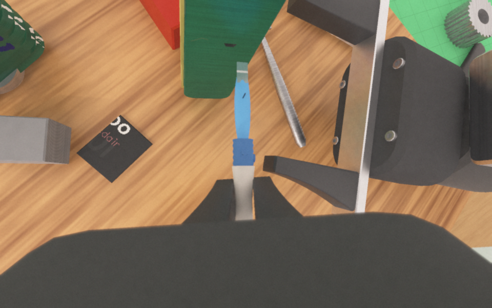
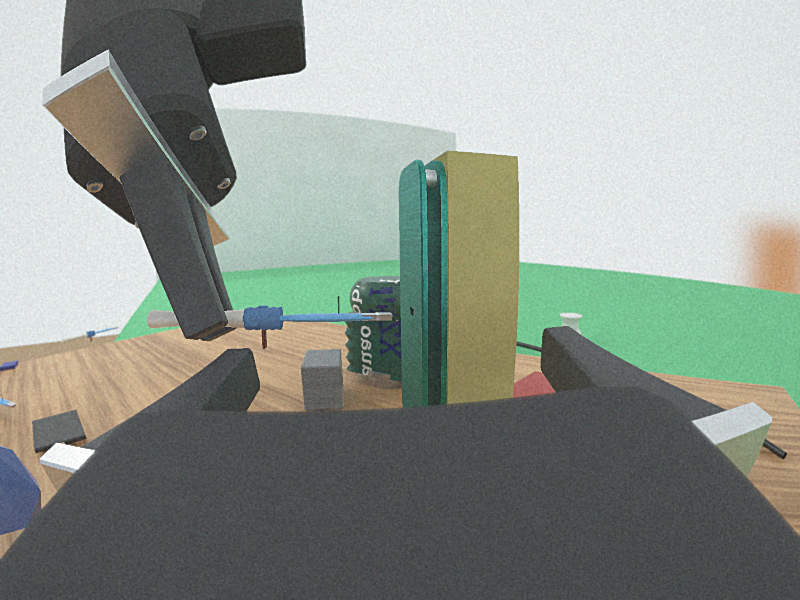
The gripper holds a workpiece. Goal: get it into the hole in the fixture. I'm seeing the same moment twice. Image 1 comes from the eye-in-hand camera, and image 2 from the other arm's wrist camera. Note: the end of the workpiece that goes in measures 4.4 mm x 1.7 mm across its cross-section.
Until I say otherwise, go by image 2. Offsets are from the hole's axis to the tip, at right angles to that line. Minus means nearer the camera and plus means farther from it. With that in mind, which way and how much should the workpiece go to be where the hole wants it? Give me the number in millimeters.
+4 mm
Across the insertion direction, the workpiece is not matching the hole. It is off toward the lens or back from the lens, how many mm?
Toward the lens, 4 mm.
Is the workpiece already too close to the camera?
Yes
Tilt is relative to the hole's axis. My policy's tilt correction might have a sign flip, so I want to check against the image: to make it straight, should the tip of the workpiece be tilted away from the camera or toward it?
The tip should be tilted away from the camera.
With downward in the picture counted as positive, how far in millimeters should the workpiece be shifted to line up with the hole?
-1 mm
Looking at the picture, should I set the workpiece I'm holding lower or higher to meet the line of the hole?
higher
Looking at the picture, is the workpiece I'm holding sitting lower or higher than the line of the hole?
lower
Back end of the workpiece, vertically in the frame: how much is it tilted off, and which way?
2°, up
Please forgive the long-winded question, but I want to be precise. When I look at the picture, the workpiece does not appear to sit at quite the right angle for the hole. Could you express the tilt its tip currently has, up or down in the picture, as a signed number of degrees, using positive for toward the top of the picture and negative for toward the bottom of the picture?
-2°
